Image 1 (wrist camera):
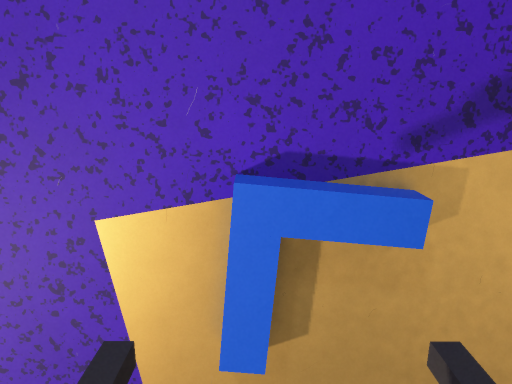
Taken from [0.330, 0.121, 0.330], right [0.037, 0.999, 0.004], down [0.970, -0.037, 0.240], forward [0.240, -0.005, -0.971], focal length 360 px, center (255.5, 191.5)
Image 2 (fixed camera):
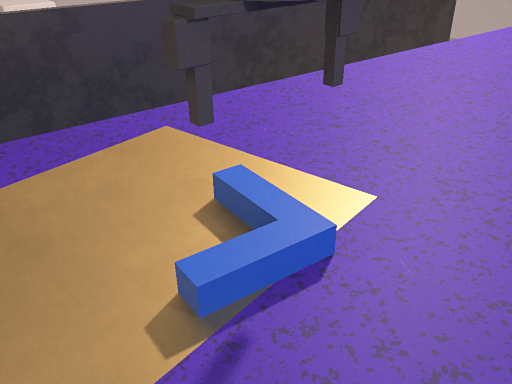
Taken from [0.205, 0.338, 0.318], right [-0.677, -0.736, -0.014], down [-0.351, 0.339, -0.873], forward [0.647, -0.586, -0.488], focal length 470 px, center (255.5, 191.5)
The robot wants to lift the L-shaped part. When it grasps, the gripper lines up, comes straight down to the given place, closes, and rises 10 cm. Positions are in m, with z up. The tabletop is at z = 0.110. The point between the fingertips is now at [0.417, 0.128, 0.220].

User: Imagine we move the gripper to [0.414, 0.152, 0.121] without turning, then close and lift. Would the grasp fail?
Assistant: Yes

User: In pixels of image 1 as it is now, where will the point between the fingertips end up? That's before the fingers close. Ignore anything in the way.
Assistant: [308, 241]

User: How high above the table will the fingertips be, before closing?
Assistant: 0.011 m

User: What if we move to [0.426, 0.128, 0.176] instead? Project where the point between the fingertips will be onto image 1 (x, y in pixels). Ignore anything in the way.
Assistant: [275, 307]

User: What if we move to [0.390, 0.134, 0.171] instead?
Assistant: [287, 233]

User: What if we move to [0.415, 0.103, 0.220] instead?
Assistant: [212, 351]

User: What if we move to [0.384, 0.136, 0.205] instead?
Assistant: [298, 250]
